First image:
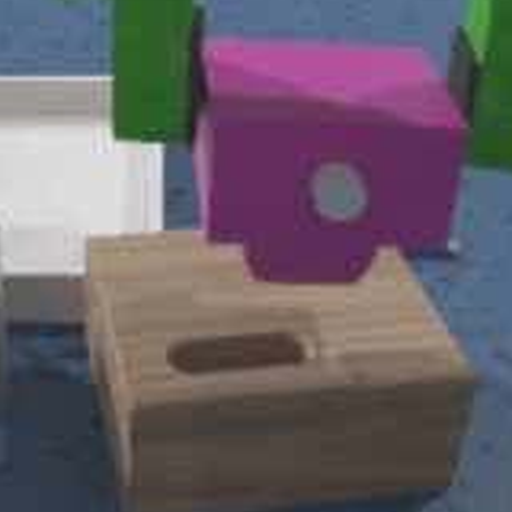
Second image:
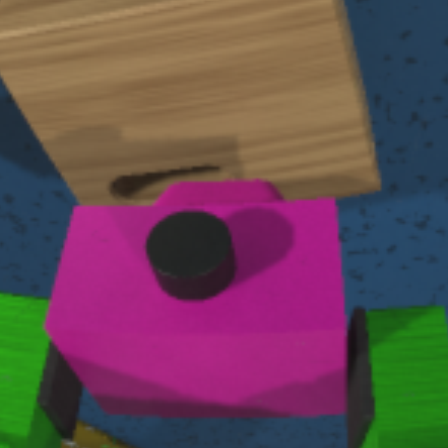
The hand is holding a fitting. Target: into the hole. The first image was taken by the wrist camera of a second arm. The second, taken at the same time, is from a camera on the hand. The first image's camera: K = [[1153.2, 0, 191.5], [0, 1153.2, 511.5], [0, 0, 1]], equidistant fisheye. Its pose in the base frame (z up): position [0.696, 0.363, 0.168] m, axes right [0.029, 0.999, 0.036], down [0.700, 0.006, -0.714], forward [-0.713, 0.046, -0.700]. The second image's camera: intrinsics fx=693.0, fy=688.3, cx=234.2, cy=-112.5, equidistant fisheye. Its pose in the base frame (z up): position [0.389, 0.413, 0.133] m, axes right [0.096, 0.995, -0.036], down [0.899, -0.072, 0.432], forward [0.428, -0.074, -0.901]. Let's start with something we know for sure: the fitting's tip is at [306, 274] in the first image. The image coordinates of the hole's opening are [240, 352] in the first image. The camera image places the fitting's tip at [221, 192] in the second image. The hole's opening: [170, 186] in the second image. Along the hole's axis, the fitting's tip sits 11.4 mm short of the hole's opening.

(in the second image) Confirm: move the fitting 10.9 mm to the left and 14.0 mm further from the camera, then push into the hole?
Not yet. Roll the fitting 9° anticlockwise, as seen from its back end. Then make that move, and slide it straight in.

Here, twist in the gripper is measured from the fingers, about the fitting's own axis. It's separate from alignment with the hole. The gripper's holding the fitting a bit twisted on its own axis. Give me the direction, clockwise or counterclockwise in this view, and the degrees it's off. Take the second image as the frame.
Counterclockwise, 6°

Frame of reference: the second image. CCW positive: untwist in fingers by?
-6°
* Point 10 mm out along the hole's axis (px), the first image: [243, 310]
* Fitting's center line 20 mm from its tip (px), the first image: [316, 188]
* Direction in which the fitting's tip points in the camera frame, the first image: [-0.04, 0.71, 0.70]
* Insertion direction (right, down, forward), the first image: [-0.04, 0.71, 0.70]
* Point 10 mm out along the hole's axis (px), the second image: [165, 220]
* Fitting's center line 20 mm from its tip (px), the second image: [215, 272]
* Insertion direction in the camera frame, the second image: [0.04, -0.43, 0.90]
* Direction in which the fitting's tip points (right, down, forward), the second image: [0.04, -0.43, 0.90]
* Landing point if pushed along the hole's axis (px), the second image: [223, 152]
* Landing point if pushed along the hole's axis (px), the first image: [301, 320]

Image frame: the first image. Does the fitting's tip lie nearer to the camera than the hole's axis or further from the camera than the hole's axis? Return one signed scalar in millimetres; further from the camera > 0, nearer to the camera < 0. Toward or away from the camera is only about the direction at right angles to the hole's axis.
13.4

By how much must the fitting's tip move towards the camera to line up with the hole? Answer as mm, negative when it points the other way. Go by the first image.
13.4
